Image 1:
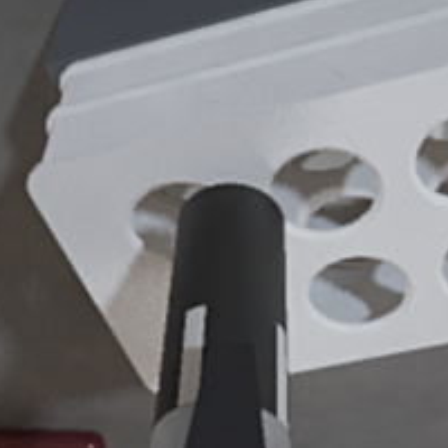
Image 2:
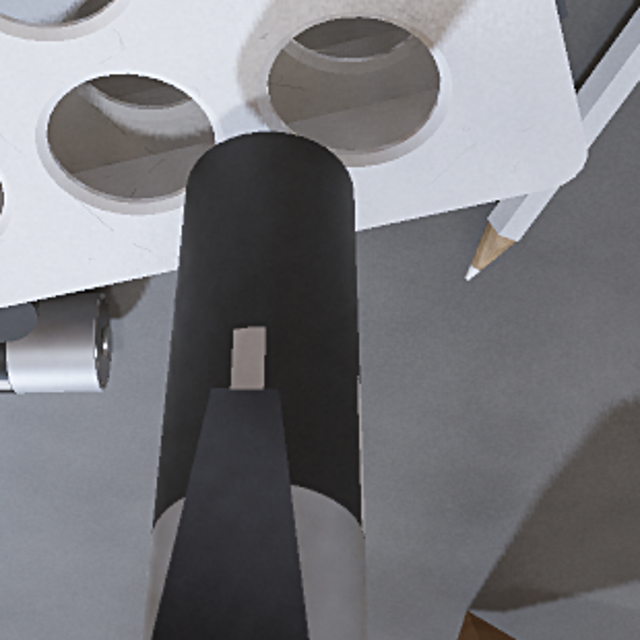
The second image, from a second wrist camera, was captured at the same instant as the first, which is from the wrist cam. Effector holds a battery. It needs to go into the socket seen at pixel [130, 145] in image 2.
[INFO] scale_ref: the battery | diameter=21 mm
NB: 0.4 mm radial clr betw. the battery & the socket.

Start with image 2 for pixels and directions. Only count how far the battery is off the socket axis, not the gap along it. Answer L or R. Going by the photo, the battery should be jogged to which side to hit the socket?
L
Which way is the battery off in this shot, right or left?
It's off to the right.
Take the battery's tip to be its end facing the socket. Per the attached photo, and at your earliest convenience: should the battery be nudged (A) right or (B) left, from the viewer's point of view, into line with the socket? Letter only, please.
B
